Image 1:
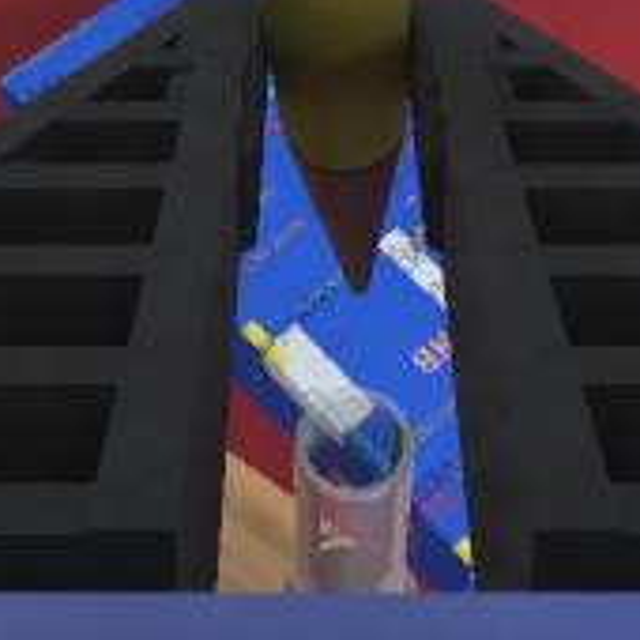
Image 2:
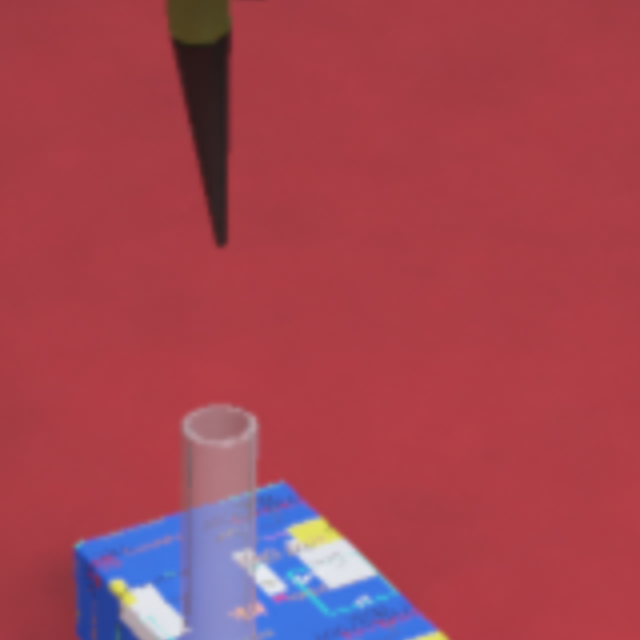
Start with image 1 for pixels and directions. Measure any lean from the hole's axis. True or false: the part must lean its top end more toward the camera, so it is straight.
False
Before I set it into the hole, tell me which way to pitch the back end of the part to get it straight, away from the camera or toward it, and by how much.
Away from the camera by 10°
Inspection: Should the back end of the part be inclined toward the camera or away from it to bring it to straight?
The back end should be inclined 10° away from the camera.
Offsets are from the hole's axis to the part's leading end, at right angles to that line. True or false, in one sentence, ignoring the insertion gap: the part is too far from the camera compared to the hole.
True, it is too far from the camera.
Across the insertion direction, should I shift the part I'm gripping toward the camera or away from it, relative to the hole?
I should shift it toward the camera.
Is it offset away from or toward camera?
Away
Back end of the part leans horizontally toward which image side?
Left
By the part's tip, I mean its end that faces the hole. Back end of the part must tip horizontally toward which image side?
Right
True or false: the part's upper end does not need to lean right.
false
